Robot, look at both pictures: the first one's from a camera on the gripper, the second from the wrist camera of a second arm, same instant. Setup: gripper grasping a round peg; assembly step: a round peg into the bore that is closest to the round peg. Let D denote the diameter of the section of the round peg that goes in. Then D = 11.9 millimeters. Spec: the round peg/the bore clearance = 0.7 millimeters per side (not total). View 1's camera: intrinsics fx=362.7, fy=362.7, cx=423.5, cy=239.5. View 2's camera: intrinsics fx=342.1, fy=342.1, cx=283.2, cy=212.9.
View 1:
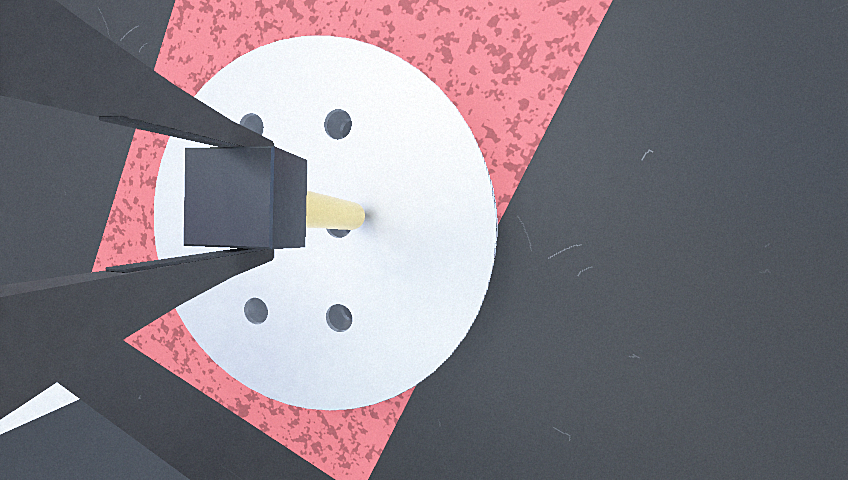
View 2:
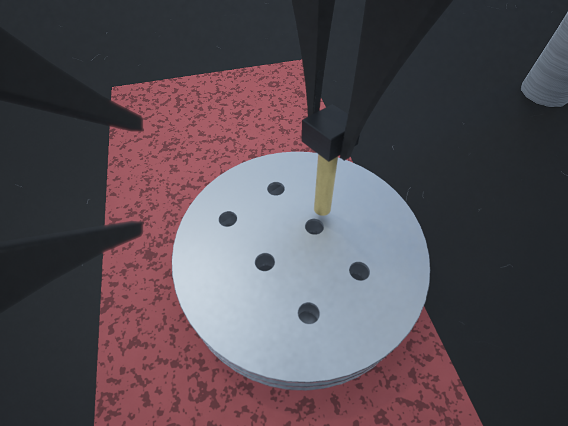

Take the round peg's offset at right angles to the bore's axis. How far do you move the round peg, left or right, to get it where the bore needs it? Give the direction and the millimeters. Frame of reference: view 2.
3.7 mm left
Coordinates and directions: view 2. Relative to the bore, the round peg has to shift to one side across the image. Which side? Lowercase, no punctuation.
left
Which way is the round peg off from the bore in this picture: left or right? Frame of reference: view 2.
right
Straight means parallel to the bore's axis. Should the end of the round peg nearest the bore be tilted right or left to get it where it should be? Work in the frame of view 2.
left
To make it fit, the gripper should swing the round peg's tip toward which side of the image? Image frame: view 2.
Left
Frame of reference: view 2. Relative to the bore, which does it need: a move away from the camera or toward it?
toward
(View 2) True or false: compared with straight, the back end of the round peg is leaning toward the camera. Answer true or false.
false
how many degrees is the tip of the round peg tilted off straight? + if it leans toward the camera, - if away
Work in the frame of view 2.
+4°
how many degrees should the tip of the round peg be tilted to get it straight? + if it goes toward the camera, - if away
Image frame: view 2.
-4°
